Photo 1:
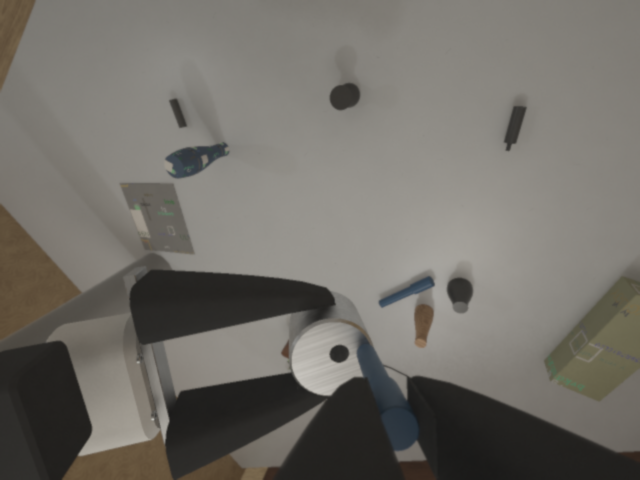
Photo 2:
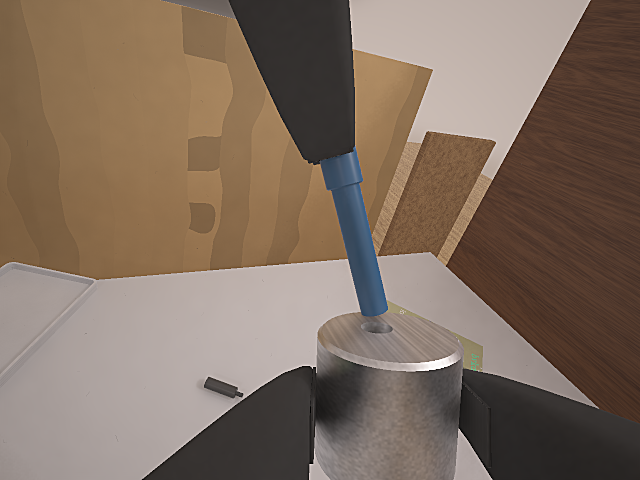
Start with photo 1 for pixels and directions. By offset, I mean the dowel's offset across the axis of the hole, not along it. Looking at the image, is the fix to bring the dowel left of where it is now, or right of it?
The fix is to bring it left.
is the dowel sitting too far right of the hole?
yes
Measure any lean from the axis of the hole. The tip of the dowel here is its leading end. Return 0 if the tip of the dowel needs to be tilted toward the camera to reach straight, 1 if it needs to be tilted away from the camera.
0
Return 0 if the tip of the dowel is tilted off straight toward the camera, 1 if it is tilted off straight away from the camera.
1
